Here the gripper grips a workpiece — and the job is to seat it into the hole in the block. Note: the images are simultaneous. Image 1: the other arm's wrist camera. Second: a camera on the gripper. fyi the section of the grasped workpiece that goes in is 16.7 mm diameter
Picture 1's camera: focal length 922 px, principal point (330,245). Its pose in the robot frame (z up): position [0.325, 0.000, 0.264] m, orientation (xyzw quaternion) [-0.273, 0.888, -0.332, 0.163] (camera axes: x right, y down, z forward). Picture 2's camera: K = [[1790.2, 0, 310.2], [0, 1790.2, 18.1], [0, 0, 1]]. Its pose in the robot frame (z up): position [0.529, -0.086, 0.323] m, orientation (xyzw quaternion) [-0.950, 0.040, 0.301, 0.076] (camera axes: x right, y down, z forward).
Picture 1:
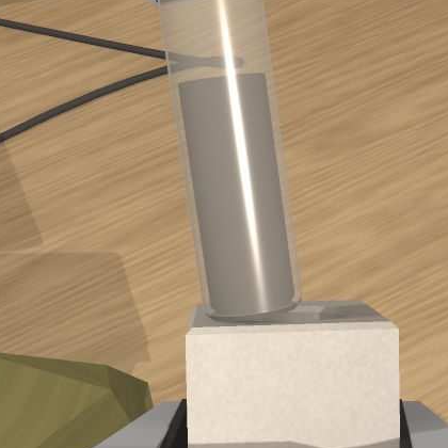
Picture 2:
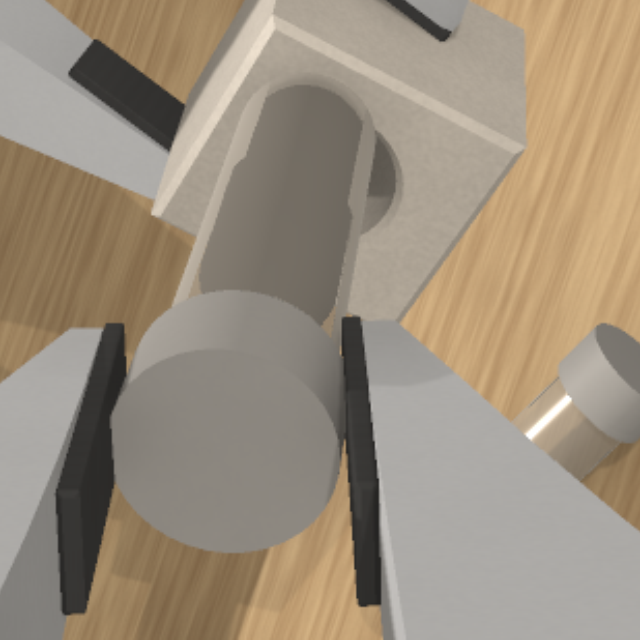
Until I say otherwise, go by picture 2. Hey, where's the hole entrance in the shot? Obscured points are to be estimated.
(315,182)
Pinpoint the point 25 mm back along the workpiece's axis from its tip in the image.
(283,223)
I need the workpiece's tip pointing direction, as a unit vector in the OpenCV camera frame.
[0.10, -0.33, 0.94]
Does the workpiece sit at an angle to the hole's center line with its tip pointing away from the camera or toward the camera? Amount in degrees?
8 degrees away
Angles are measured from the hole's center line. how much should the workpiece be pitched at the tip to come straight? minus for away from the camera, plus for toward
+8°
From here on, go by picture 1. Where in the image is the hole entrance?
(290,313)
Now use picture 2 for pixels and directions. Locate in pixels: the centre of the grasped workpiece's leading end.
(307,133)
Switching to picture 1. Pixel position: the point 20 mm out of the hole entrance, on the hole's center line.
(288,198)
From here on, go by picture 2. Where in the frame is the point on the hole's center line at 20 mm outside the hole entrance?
(298,276)
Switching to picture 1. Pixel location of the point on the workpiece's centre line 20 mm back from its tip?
(237,192)
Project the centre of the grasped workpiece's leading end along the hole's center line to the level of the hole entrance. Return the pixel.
(254,317)
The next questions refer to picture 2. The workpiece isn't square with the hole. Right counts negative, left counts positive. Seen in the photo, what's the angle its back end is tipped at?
2°
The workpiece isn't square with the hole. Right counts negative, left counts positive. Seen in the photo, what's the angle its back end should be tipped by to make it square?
-2°
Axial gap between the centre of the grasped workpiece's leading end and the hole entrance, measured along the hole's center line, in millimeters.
1.2 mm
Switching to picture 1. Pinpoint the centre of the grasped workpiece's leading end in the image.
(254,310)
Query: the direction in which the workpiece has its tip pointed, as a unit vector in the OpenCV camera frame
[0.13, 0.98, 0.13]
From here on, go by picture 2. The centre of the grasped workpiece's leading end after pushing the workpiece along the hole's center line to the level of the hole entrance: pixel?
(308,128)
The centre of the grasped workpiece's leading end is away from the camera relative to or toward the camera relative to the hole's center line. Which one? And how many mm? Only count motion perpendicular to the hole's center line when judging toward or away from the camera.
7.5 mm toward
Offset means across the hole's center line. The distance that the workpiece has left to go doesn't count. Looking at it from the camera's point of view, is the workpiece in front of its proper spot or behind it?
front
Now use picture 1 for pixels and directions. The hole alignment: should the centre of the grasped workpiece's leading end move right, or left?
right
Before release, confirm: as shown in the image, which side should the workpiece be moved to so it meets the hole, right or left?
Right
